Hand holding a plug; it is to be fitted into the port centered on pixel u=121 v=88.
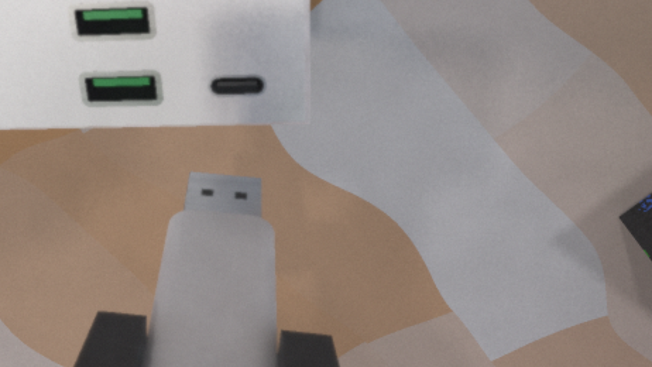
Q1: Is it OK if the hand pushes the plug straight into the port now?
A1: No. Turn the plug 6.9° counterclockwise, as seen from its tail end. Move the plug 20.6 mm left and 9.4 mm closer to the camera. Then push it straight in.
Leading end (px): (224,185)
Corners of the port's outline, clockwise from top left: (84,77), (155,75), (157,100), (88,101)
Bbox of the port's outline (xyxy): [84, 75, 157, 101]
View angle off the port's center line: 29.0°
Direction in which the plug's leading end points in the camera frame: [0.10, -0.43, 0.90]
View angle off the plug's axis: 34.8°
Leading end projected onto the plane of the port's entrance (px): (226,160)
